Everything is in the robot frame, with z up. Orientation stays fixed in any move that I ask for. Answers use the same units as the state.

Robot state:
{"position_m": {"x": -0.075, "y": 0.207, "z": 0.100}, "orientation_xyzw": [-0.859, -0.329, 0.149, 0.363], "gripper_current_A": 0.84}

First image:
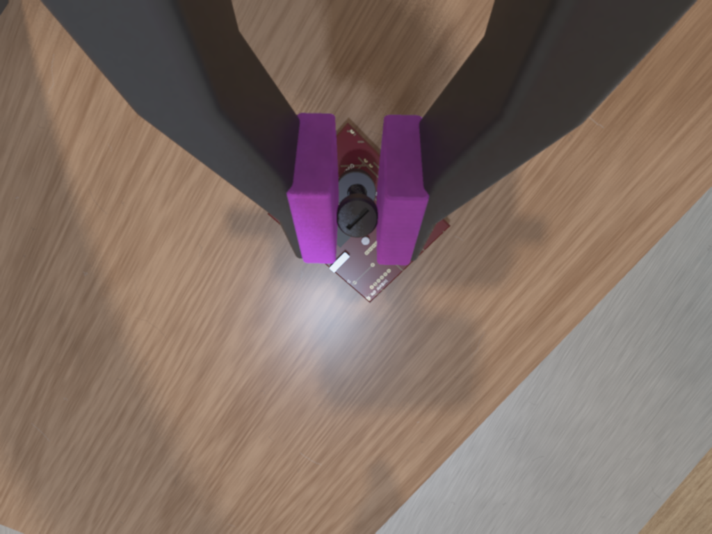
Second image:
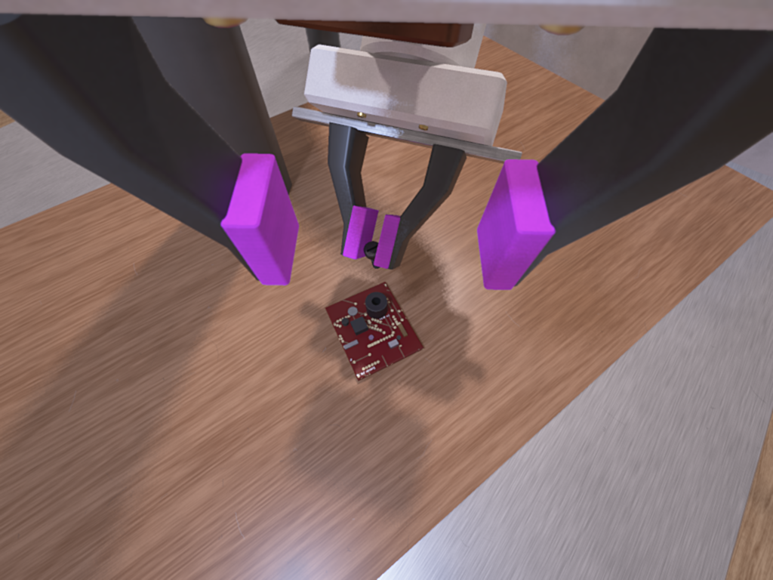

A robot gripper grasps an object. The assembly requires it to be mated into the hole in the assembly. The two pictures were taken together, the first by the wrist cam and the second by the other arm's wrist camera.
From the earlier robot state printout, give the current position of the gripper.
{"x": -0.075, "y": 0.207, "z": 0.100}
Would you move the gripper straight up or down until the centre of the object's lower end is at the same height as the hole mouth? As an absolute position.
{"x": -0.075, "y": 0.207, "z": 0.060}
